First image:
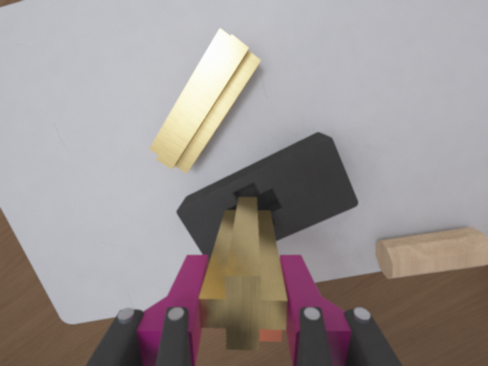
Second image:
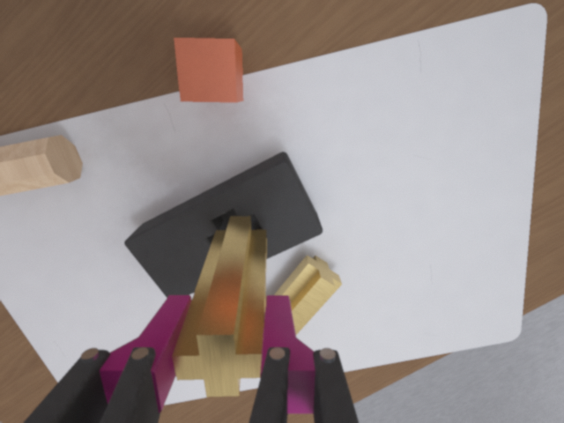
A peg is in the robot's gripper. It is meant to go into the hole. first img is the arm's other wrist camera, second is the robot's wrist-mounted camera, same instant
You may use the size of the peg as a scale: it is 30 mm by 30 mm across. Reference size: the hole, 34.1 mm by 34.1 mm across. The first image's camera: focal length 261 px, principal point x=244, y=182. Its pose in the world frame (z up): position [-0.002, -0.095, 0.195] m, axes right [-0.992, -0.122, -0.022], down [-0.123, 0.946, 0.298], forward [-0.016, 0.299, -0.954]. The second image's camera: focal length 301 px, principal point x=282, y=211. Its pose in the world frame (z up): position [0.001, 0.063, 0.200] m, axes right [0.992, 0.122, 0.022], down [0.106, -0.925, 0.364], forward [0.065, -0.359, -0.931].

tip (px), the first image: x=247, y=218
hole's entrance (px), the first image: x=254, y=209
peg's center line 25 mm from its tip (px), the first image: x=246, y=234
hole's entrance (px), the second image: x=235, y=237
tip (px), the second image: x=241, y=238
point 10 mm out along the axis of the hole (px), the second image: x=233, y=244
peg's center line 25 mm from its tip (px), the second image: x=237, y=262
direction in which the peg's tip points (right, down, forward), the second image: [-0.03, -0.42, 0.91]
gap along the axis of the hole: 8.4 mm
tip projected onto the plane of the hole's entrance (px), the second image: x=243, y=232
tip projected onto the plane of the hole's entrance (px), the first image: x=247, y=213

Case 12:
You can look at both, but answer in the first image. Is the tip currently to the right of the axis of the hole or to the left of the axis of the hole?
left

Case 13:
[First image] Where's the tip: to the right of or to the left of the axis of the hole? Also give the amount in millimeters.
left, 4.9 mm

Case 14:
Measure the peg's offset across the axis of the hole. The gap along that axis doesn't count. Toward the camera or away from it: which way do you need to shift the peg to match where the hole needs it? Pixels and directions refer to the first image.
Toward

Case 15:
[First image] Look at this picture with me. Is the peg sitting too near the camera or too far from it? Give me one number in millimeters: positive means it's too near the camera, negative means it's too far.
-3.1 mm

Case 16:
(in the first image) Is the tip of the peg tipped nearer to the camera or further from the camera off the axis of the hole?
further

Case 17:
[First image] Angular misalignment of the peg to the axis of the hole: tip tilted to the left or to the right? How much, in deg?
right, 1 deg

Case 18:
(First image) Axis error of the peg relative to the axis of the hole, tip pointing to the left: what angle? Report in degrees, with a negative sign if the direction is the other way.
-1

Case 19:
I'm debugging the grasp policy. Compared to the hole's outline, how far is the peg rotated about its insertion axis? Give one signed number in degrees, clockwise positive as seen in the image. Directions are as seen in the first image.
27°

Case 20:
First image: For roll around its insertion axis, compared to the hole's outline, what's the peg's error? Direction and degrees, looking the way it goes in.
Clockwise 27°
